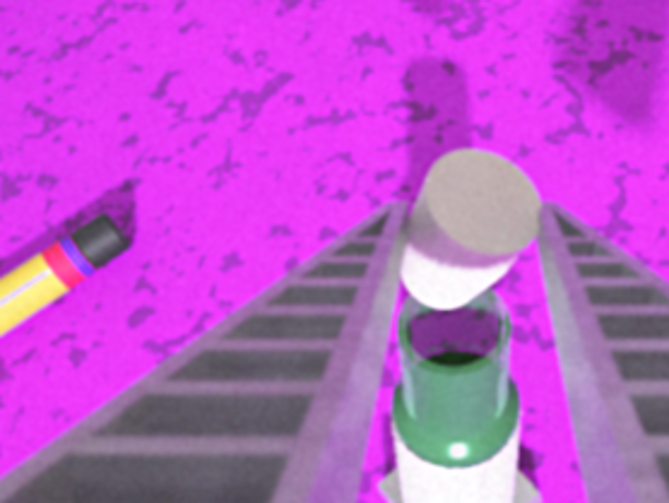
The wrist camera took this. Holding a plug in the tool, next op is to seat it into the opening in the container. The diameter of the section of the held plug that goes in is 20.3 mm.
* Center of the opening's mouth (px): (453, 323)
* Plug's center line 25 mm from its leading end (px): (483, 201)
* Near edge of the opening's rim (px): (455, 366)
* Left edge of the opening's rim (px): (405, 326)
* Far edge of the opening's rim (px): (452, 284)
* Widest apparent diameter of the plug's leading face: 82 px
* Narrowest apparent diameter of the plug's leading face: 68 px
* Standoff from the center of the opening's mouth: 19.4 mm
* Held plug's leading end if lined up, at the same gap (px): (452, 266)
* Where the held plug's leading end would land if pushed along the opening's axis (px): (442, 327)

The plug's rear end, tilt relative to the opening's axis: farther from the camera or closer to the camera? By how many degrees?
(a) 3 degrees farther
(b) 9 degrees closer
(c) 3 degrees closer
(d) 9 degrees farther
b

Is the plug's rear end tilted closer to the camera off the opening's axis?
Yes

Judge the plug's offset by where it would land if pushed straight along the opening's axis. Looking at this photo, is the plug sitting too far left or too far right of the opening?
It's sitting too far left.

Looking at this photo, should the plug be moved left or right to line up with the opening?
It should be moved right.

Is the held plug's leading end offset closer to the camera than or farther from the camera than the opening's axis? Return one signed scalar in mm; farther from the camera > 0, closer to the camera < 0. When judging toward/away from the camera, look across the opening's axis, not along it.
-0.7

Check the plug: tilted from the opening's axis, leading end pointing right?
No

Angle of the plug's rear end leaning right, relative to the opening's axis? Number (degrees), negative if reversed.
19
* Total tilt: 21 degrees
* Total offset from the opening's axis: 2.6 mm
